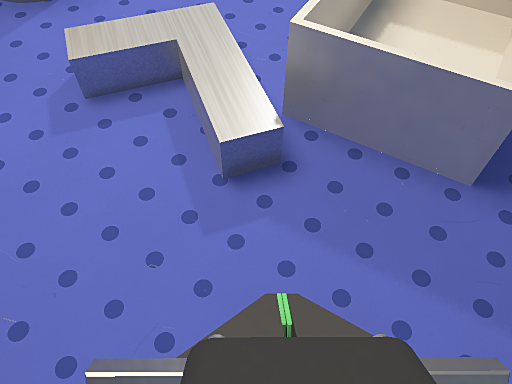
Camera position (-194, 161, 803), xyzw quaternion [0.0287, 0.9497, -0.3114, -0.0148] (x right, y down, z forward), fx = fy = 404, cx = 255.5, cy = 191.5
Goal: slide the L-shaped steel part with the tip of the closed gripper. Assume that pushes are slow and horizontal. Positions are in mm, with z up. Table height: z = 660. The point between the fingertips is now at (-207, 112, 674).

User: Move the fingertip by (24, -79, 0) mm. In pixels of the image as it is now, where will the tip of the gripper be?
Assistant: (210, 133)

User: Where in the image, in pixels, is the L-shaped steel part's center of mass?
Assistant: (185, 71)

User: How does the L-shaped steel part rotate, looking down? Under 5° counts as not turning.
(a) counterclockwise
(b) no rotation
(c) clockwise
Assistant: b
